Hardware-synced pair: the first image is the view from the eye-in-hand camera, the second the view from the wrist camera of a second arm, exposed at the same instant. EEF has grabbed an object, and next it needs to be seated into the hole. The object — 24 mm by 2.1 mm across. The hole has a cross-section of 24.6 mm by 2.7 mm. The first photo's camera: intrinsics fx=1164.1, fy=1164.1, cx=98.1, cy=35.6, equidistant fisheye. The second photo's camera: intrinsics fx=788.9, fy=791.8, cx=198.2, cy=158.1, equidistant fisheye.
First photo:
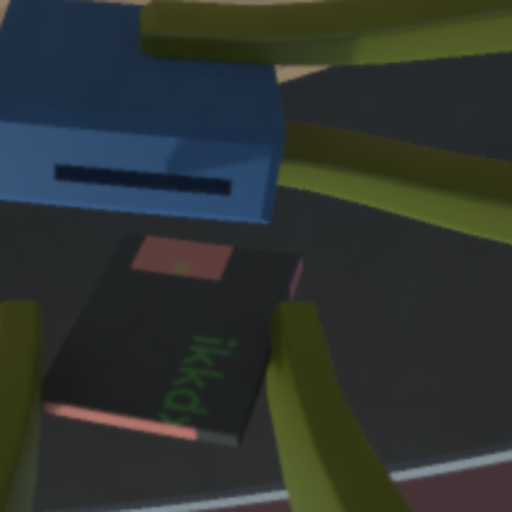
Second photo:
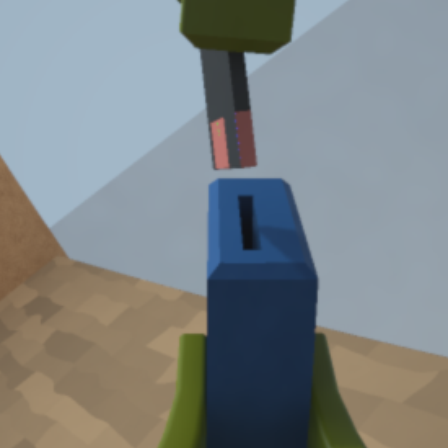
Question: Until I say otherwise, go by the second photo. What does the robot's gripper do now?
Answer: Swing the object's tail end 7° right and 16° toward the camera, pivoting on its leading end. Turn it 9° clockwise, as seen from its tail end. Move the object 2 mm right and 10 mm away from the camera. Then guide it straight in.
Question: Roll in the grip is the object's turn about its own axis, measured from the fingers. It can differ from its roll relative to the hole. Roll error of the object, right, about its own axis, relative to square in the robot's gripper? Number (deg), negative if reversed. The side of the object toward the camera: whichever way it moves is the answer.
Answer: 7
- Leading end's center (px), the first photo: [212, 249]
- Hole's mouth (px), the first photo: [143, 180]
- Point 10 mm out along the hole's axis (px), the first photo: [141, 219]
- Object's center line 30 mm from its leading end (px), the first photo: [139, 411]
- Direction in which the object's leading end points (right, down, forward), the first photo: [0.34, -0.46, 0.82]
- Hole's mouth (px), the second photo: [248, 220]
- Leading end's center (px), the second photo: [232, 168]
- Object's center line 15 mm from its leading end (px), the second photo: [221, 63]
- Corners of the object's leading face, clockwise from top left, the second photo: [213, 170], [226, 168], [257, 166], [241, 168]
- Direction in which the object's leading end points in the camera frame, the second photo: [0.11, 0.99, -0.01]
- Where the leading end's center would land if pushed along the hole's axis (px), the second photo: [232, 243]
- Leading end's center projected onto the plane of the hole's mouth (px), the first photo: [210, 203]
